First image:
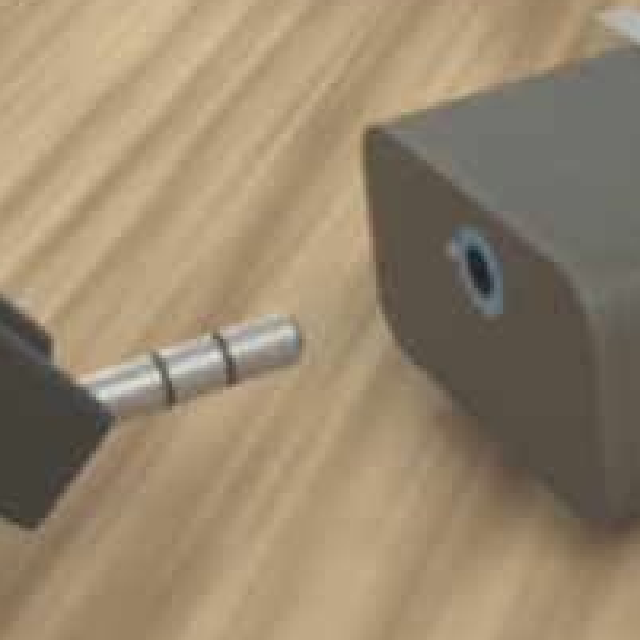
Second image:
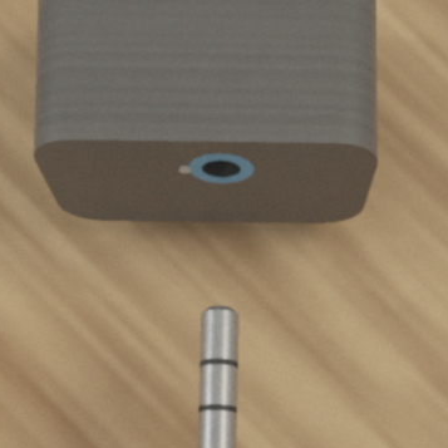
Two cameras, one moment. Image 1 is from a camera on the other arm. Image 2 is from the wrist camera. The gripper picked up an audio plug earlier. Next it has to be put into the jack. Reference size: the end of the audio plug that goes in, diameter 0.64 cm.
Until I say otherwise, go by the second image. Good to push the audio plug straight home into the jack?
Yes. It's lined up and straight, so push it straight in.
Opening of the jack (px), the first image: (479, 271)
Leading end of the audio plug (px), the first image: (295, 334)
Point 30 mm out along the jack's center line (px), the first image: (250, 350)
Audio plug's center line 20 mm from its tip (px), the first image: (134, 389)
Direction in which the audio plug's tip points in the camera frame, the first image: [0.91, -0.23, 0.35]
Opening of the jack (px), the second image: (221, 168)
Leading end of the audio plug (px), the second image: (220, 309)
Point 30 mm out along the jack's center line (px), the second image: (219, 343)
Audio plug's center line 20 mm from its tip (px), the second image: (217, 428)
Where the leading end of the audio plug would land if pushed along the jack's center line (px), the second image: (221, 168)
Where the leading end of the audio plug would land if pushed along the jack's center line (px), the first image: (479, 271)
